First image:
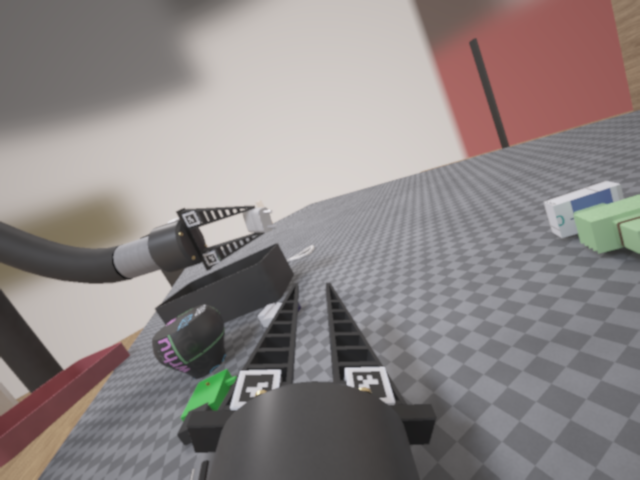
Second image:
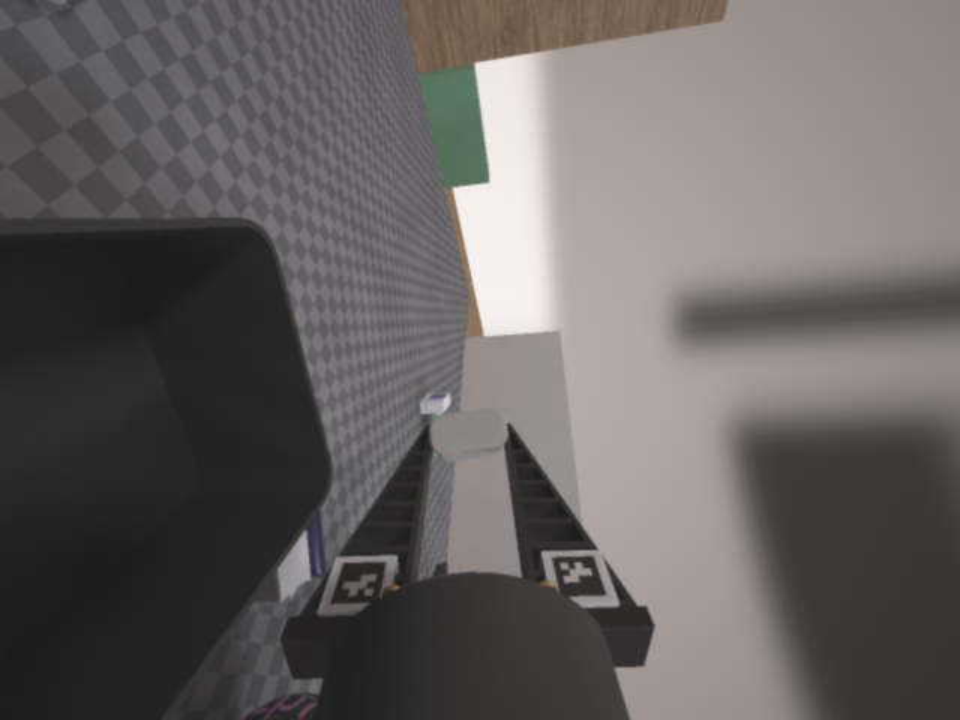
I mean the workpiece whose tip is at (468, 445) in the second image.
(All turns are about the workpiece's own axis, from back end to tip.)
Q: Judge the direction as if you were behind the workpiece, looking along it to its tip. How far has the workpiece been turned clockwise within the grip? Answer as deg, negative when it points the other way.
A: -6
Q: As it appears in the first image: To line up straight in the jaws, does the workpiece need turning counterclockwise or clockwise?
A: Counterclockwise
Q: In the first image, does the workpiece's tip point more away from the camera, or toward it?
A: Toward
